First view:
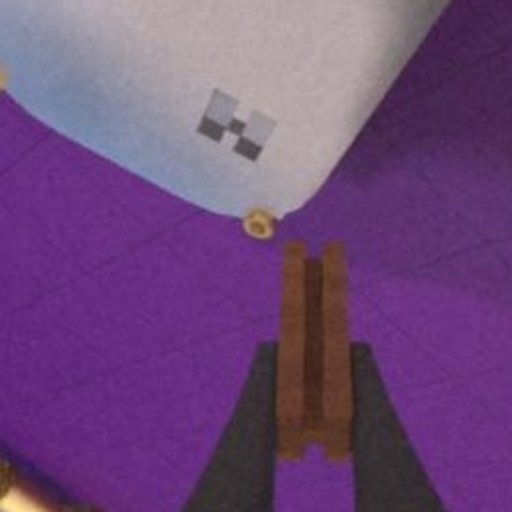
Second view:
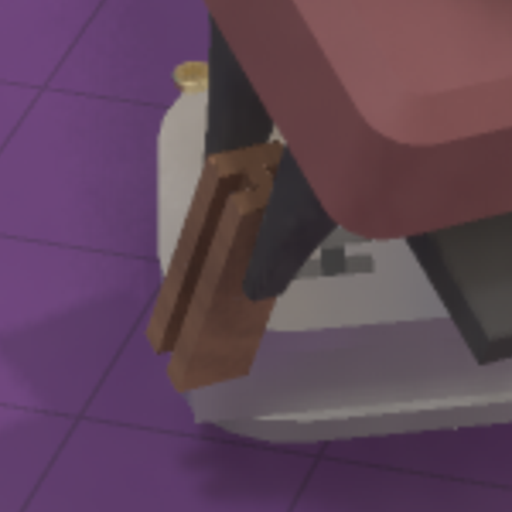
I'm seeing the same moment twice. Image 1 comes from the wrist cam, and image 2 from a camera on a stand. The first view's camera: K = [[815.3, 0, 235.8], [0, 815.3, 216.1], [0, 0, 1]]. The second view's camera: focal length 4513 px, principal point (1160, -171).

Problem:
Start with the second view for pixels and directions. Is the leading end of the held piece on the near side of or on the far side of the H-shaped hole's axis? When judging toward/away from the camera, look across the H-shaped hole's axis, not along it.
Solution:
near side

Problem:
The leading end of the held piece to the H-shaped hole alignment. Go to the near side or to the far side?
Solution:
far side

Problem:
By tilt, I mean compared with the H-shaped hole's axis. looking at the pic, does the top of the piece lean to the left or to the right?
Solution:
right

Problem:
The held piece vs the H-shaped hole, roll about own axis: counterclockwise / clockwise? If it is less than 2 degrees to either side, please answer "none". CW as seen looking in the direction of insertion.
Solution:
counterclockwise

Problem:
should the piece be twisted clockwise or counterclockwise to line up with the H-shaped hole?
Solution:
clockwise

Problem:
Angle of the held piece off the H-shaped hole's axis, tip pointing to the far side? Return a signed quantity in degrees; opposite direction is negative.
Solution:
+13

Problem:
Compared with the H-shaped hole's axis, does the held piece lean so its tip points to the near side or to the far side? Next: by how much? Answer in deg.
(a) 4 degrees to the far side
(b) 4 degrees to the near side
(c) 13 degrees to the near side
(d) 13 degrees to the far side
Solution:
d
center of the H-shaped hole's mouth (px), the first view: (235, 126)
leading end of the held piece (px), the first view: (313, 263)
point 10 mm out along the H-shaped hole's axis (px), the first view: (212, 167)
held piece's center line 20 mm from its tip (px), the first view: (313, 342)
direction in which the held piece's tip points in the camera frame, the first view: [0.07, -0.60, 0.79]
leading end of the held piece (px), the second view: (196, 356)
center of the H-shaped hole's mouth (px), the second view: (332, 251)
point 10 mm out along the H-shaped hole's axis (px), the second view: (327, 197)
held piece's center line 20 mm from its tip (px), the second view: (228, 266)
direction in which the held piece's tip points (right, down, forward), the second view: [-0.36, 0.69, 0.63]
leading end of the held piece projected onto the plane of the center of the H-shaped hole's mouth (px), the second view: (197, 370)
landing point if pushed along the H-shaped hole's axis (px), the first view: (317, 252)
